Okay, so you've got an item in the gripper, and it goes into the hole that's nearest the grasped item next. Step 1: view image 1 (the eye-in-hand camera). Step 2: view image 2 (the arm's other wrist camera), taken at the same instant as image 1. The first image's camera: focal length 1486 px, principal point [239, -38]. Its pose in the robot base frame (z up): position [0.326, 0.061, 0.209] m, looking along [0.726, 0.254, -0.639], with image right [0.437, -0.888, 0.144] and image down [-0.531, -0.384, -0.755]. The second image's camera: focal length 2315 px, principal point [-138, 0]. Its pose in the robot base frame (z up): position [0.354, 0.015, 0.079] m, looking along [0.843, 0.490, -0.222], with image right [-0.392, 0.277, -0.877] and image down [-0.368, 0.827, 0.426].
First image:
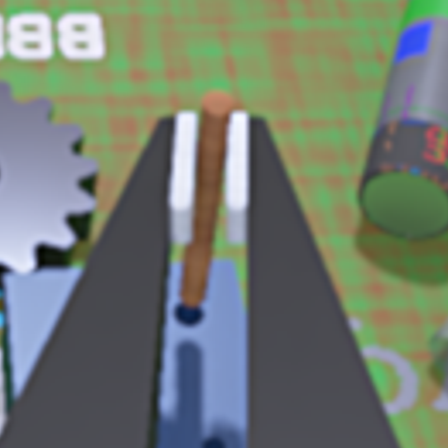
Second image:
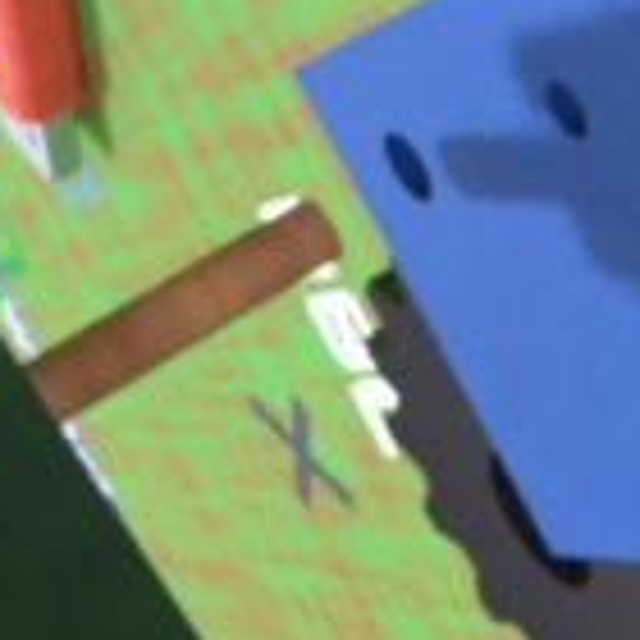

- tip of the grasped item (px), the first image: [192, 294]
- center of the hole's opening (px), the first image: [188, 313]
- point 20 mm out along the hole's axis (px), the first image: [205, 229]
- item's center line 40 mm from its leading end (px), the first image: [217, 106]
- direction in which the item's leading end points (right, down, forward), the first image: [-0.10, 0.76, 0.64]
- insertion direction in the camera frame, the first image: [-0.14, 0.76, 0.64]
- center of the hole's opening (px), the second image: [407, 166]
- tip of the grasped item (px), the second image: [321, 228]
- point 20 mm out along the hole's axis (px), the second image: [138, 310]
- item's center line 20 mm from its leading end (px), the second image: [48, 390]
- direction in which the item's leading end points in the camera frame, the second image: [0.86, -0.46, 0.22]
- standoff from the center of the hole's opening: 8 mm
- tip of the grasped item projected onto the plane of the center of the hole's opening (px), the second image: [425, 172]
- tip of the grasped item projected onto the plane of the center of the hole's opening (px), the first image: [186, 325]

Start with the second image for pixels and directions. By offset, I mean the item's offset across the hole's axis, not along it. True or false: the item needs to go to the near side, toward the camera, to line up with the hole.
False

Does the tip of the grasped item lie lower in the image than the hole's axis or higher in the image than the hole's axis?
lower

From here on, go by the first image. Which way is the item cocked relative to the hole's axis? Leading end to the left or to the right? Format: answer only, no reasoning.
right
